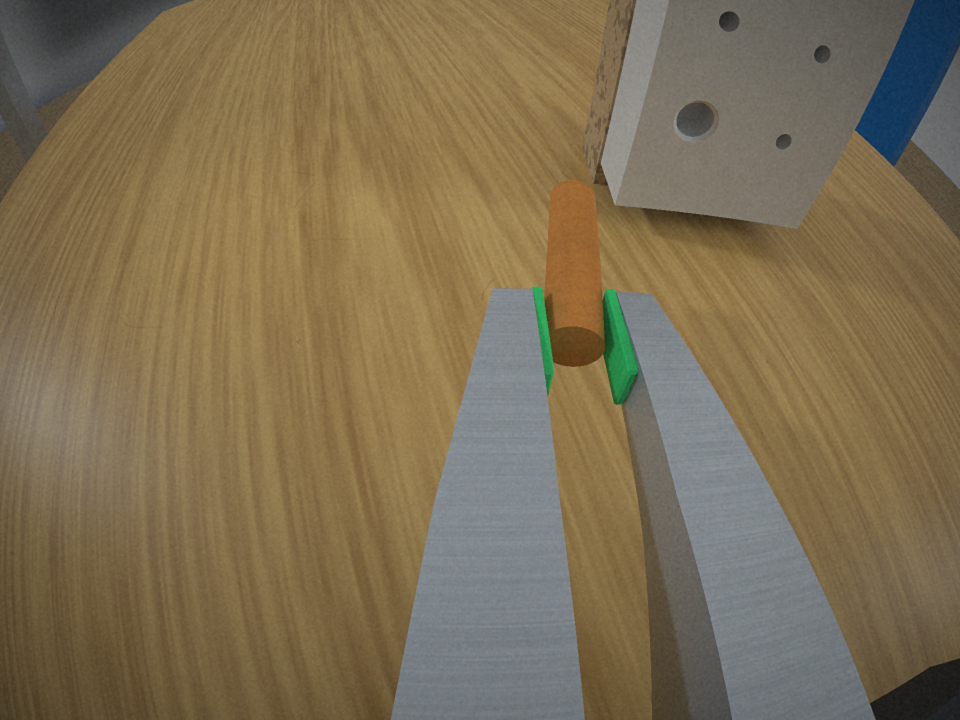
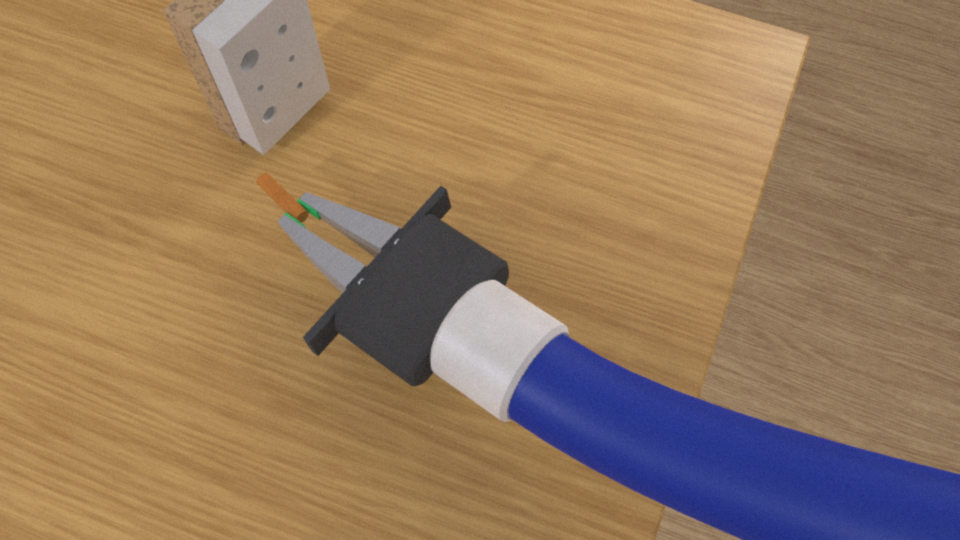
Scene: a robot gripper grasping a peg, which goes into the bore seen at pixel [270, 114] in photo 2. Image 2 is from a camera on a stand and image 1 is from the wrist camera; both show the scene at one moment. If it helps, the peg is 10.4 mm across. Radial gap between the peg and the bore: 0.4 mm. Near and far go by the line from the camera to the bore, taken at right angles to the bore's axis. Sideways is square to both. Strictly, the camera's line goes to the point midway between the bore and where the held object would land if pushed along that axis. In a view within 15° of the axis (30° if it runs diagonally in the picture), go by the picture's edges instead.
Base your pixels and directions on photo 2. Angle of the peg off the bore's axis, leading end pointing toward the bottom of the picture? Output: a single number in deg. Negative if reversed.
-7
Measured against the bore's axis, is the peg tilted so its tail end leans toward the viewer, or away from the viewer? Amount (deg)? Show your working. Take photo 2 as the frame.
If it were straight, the peg would be seen about 62° from end-on
It's seen about 55° from end-on
Its tail end leans 62 - 55 = 7° toward the viewer, so its leading end points away from the viewer
Final answer: 7 degrees toward
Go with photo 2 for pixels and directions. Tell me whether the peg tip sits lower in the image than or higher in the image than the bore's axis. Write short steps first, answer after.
Leading end at (262, 178), bore at (270, 114)
Gap along the axis ≈ 23.5 mm
Pushed straight in, it lands at (237, 160)
Its miss has a component of 56.1 px toward the bottom of the picture
Scale that way ≈ 1.48 px/mm
Offset = 56.1 / 1.48 = 37.9 mm
Final answer: lower
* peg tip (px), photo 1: (572, 199)
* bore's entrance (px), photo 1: (696, 121)
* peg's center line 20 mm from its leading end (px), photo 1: (573, 255)
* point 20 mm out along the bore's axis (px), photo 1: (725, 164)
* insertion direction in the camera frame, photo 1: [-0.01, -0.84, 0.54]
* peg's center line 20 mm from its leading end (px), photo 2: (280, 196)
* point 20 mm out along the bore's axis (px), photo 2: (291, 129)
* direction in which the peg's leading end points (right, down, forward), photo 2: [-0.69, -0.63, 0.37]
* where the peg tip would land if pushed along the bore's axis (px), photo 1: (559, 145)
